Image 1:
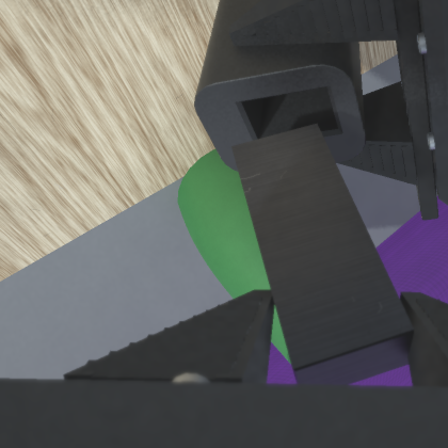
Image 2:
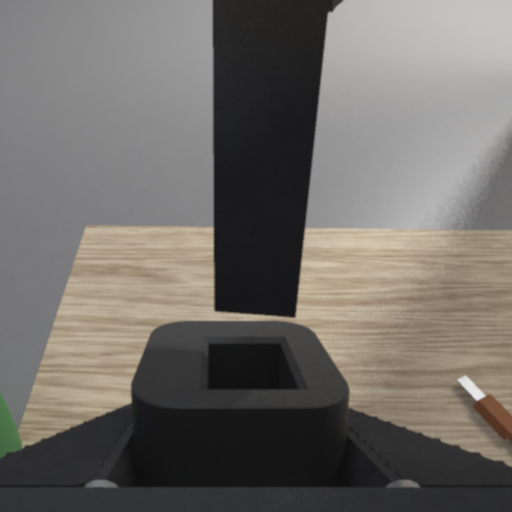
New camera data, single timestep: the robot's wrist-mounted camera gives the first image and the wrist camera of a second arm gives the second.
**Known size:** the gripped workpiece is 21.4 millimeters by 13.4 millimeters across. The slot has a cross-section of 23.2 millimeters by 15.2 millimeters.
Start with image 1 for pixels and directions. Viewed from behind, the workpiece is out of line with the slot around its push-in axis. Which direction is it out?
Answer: Clockwise
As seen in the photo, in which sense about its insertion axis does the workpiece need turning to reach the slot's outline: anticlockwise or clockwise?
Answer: anticlockwise
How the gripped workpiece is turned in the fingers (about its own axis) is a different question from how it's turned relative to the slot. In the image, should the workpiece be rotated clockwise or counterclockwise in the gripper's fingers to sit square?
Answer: clockwise
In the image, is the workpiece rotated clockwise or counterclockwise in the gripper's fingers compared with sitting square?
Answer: counterclockwise
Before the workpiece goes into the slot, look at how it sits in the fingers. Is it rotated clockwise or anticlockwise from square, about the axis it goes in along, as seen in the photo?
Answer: It's rotated anticlockwise from square.
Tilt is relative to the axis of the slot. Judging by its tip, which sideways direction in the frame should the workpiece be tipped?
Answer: Right
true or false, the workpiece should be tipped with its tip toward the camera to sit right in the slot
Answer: true
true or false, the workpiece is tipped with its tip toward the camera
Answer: false
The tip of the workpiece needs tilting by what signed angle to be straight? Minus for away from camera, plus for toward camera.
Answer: +6°
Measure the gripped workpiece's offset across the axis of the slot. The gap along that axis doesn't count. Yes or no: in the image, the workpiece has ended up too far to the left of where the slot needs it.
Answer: Yes
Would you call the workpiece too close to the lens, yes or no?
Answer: Yes
